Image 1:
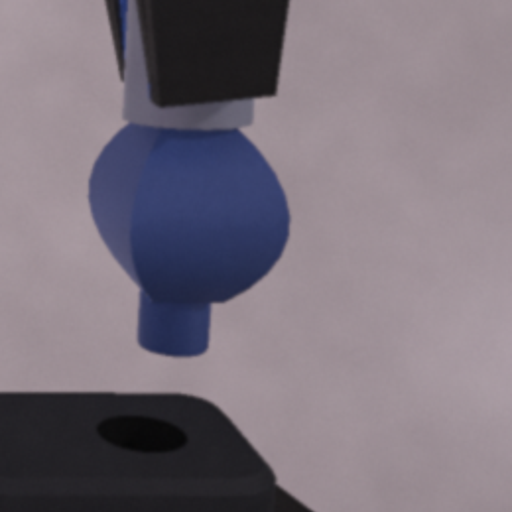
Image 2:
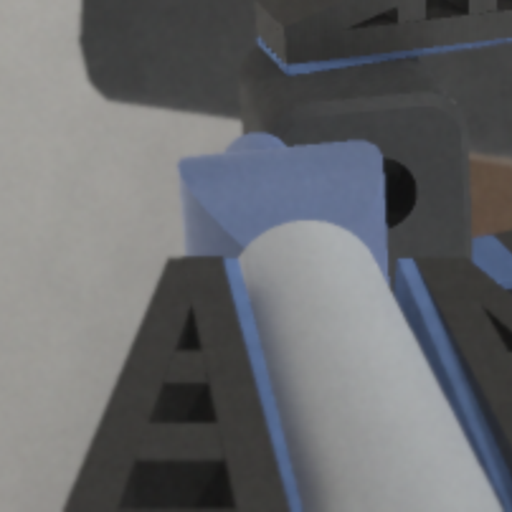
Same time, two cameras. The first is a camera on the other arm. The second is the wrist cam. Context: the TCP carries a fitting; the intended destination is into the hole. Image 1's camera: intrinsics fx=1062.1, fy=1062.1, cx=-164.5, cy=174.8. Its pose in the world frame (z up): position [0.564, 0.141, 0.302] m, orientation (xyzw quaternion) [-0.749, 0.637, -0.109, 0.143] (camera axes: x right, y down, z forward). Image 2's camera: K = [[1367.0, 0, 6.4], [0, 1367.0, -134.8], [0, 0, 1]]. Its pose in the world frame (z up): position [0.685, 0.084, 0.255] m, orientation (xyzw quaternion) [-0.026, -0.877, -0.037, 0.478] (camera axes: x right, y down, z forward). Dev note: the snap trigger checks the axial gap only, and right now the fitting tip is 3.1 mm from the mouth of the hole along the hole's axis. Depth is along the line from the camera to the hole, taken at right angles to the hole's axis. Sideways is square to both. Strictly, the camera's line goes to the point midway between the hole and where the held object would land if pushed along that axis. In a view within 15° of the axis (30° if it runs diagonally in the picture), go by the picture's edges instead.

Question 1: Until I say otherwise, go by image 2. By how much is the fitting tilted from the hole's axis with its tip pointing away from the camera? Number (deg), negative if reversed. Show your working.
If it were straight, the fitting would be seen about 27° from end-on
It's seen about 27° from end-on
Its back end leans 27 - 27 = 0°
=> 0
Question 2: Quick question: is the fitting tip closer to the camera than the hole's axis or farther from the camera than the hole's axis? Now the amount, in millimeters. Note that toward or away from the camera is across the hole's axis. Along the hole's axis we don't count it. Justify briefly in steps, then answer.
Image 2: tip at (255, 164), hole at (377, 194)
Image 1: tip at (172, 345), hole at (141, 433)
Let g be the gap along the axis, d the offset away from image 2's camera, and s the offset to the right in image 2
s ≈ -7.7 mm
In image 2 it looks -6.1 mm out along the axis: 0.49 g + 0.87 d + 0.06 s = -6.1
In image 1 it looks 7.3 mm out along the axis: 0.91 g - 0.24 d - 0.32 s = 7.3
Solving: g = 3.1 mm, d = -8.2 mm
=> 8.2 mm closer
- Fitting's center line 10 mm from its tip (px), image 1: (179, 227)
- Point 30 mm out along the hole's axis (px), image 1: (165, 23)
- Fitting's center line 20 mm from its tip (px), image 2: (308, 299)
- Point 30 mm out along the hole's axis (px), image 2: (506, 421)
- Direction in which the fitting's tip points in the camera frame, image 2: [0.01, -0.22, 0.98]
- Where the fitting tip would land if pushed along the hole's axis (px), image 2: (249, 148)
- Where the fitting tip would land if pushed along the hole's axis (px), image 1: (169, 380)
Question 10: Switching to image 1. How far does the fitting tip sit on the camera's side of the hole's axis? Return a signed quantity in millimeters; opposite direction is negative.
-11.2
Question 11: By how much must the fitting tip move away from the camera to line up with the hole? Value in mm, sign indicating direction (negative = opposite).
-11.2
